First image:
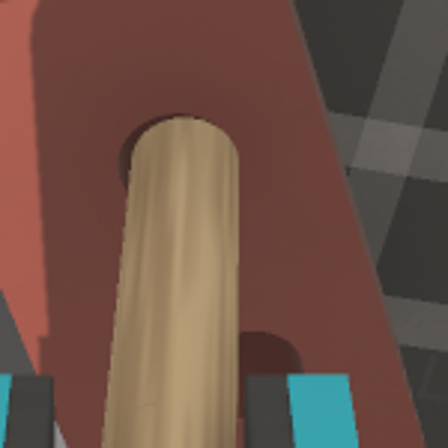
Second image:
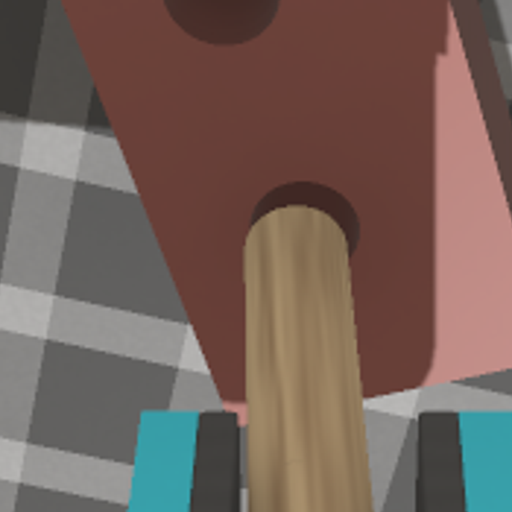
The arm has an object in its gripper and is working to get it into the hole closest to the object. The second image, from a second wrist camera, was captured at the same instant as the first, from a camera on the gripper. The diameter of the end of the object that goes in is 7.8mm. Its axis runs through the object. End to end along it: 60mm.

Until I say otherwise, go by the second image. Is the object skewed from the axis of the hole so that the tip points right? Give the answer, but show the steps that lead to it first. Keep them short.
Tip at (295, 250)
20 mm back along its center line: (304, 404)
If it were straight, that would be at (274, 403)
The difference has a component of 30.2 px right
At about 14.78 px/mm, that's 30.2 / 14.78 = 2.0 mm
Its back end leans asin(2.0 / 20) = 6° that way, so its tip points left
Answer: no
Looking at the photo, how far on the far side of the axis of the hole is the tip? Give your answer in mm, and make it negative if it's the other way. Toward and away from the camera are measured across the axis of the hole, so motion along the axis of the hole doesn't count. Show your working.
The second image: tip at (295, 250), hole at (305, 229)
The first image: tip at (185, 164), hole at (175, 163)
Let g be the gap along the axis, d the offset away from the second image's camera, and s the offset to the right in the second image
s ≈ -0.5 mm
In the second image it looks 1.7 mm out along the axis: 0.52 g + 0.86 d = 1.7
In the first image it looks 0.1 mm out along the axis: 0.55 g - 0.82 d - 0.19 s = 0.1
Solving: g = 1.6 mm, d = 1.0 mm
Answer: 1.0
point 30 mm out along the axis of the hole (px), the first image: (209, 440)
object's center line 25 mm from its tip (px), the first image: (172, 388)
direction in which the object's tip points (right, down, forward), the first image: [0.05, -0.41, 0.91]
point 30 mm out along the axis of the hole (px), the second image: (272, 470)
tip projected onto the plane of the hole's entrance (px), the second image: (297, 239)
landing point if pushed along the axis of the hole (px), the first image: (183, 152)
